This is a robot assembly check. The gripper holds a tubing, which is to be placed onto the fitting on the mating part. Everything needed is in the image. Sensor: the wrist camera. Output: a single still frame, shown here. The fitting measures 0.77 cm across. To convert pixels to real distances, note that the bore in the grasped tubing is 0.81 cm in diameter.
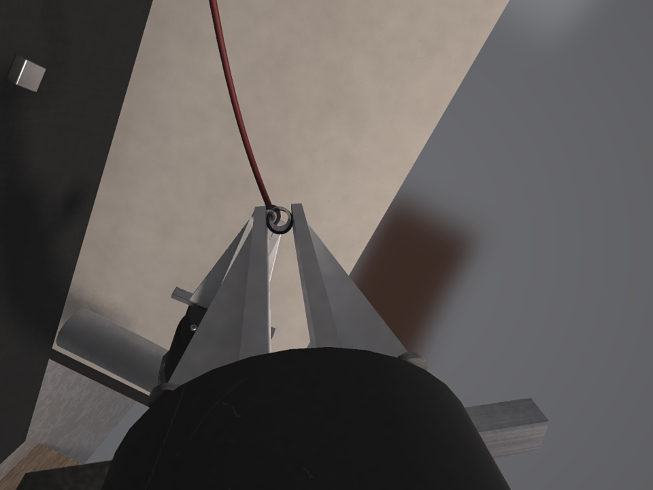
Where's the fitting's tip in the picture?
[269, 217]
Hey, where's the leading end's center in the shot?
[279, 217]
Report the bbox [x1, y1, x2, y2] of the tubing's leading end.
[268, 206, 290, 228]
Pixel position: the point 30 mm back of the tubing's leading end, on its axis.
[279, 220]
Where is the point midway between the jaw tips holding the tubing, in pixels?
[279, 216]
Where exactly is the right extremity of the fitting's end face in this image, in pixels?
[275, 217]
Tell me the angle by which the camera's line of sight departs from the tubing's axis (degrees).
2°
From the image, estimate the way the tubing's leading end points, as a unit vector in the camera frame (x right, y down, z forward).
[-0.13, -0.11, 0.99]
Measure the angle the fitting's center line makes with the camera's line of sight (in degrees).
3°
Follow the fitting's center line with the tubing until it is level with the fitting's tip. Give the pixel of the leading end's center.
[279, 215]
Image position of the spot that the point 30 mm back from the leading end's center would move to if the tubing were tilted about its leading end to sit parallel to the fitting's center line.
[279, 220]
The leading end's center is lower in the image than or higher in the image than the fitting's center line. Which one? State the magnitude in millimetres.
higher, 0.6 mm
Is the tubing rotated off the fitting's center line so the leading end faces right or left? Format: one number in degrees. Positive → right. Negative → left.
0
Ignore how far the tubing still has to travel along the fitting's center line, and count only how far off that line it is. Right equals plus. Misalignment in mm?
5.4 mm
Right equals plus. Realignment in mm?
-5.4 mm
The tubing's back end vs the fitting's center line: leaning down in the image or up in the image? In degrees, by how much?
0°
